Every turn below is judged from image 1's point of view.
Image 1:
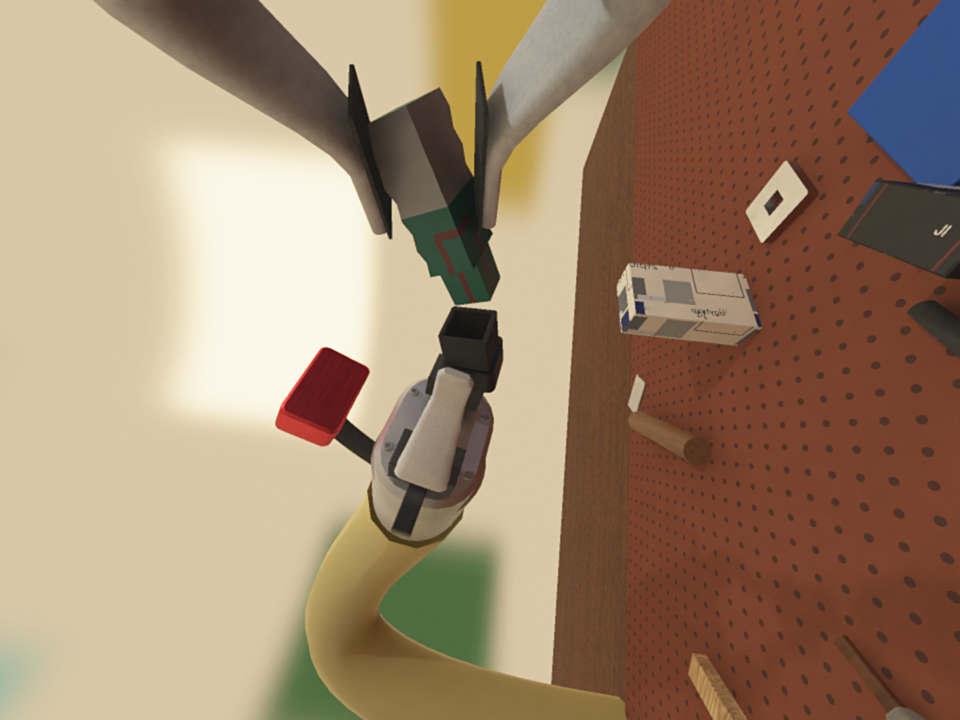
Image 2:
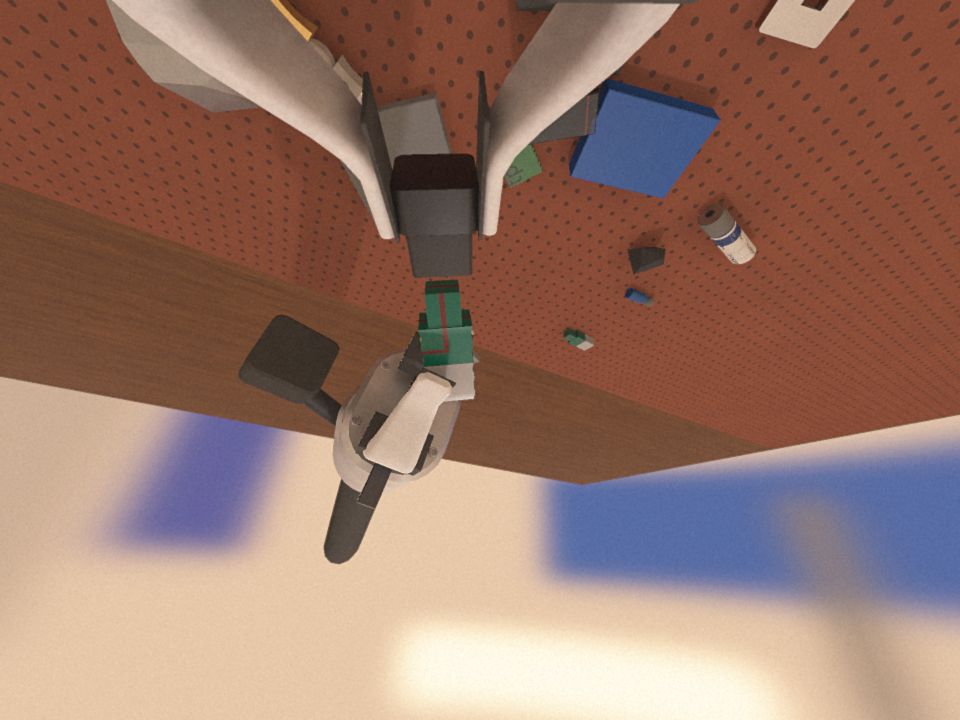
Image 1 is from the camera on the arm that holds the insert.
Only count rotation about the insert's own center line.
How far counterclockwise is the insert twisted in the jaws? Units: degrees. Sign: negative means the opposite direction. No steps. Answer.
-23.7

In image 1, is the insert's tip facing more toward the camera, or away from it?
away
